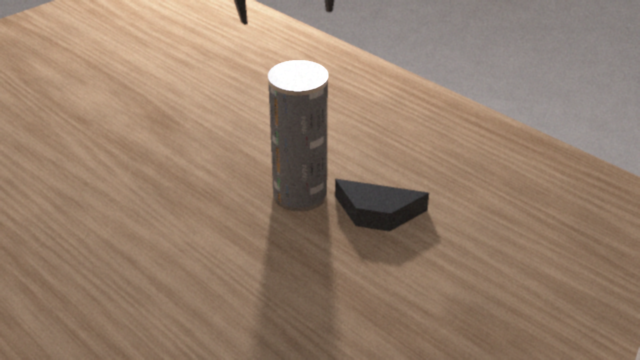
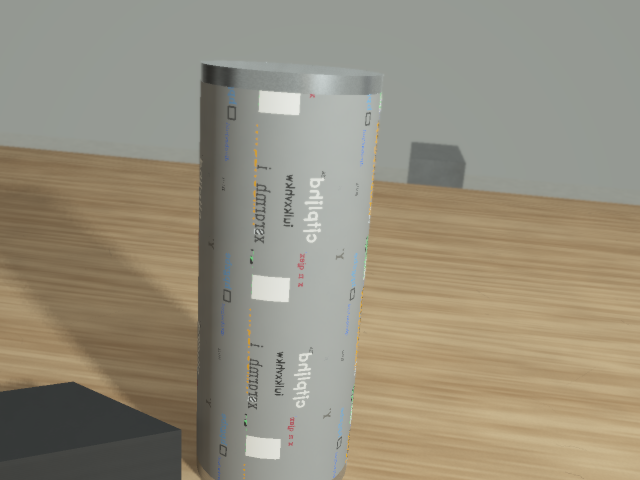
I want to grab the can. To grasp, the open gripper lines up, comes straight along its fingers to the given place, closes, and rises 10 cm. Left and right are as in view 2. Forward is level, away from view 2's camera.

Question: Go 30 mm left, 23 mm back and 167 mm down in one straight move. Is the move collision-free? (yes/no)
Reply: no
